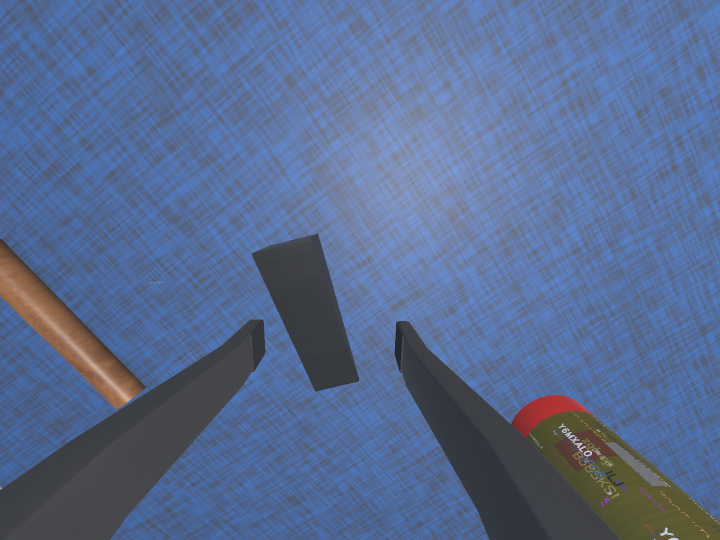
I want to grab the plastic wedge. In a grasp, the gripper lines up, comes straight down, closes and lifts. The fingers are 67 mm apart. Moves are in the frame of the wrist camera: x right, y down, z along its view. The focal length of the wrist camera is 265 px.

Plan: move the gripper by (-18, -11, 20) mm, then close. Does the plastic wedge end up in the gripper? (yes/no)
yes
